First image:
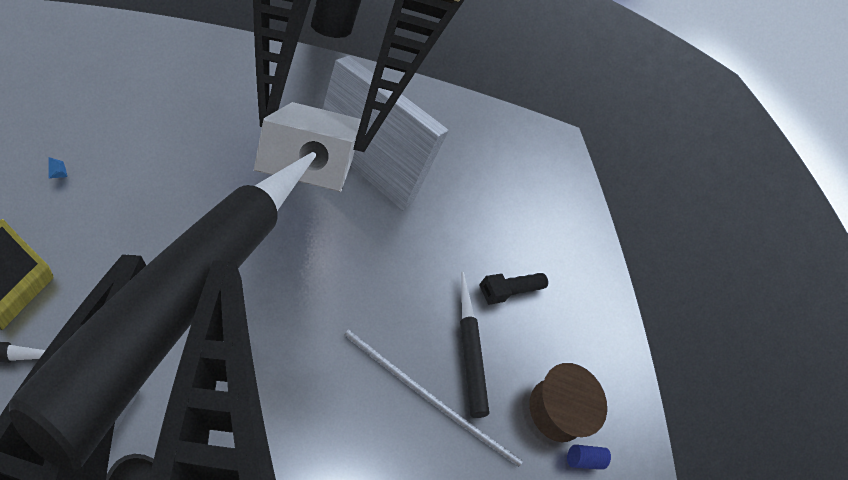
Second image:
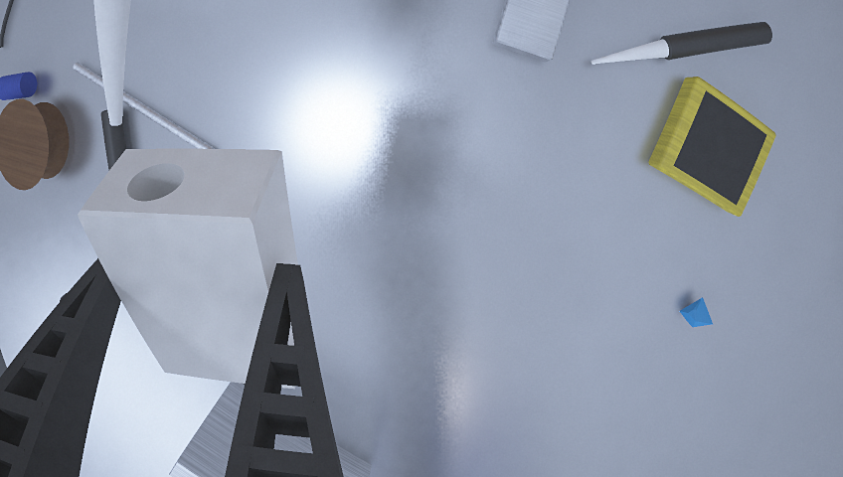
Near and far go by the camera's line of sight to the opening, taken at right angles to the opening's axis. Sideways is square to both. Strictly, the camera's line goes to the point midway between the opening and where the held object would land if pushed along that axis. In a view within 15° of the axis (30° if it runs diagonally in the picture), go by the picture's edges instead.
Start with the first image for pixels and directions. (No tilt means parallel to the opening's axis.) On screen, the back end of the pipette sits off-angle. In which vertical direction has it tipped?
Down
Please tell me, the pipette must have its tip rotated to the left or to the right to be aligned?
To the left.
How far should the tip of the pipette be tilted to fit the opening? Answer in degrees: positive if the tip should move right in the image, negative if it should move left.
-11°
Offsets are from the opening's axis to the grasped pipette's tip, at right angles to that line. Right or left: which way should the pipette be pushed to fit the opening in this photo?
It should be pushed to the left.
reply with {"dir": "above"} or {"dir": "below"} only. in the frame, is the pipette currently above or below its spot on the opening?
{"dir": "above"}
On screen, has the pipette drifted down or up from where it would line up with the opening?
Up
